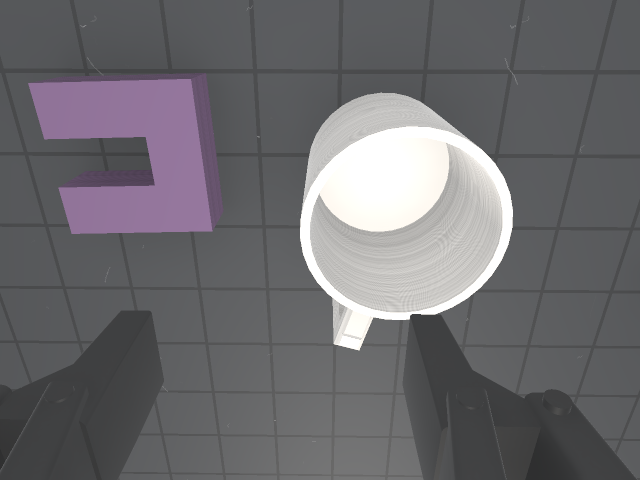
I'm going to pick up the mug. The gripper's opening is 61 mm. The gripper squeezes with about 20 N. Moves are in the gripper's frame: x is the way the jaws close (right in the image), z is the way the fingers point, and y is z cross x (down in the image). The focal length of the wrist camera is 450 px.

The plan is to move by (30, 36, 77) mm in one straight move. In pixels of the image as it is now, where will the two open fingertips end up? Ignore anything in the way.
(298, 301) and (439, 303)

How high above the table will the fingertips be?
62 mm

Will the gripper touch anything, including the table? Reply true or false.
true

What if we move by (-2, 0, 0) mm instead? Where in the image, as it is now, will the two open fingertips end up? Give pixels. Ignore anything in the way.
(151, 348) and (399, 351)

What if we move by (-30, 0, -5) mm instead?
(24, 359) and (281, 363)

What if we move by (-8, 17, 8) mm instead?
(148, 376) and (366, 379)

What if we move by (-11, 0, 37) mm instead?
(161, 273) and (352, 276)
